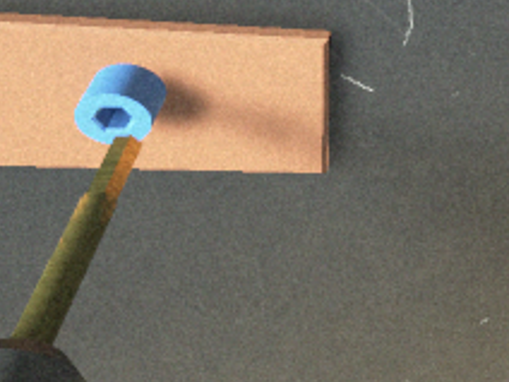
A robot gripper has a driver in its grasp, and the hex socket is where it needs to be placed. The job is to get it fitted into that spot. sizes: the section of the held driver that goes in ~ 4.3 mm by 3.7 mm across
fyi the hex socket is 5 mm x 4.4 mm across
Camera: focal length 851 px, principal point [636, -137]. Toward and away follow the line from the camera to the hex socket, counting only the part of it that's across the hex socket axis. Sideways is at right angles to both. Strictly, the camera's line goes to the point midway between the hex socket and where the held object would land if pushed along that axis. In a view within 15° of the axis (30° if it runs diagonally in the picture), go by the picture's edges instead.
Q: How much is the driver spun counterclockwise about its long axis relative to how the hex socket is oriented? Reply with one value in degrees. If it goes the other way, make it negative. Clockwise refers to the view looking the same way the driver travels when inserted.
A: 9
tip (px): [127, 143]
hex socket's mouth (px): [113, 120]
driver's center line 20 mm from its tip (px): [65, 271]
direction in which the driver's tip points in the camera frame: [-0.14, -0.49, 0.86]
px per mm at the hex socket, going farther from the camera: 5.1
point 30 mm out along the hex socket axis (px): [7, 318]
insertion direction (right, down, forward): [-0.13, -0.49, 0.86]
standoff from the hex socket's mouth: 4.6 mm
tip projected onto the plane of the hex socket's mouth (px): [139, 119]
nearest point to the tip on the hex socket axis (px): [100, 144]
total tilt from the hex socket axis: 1°
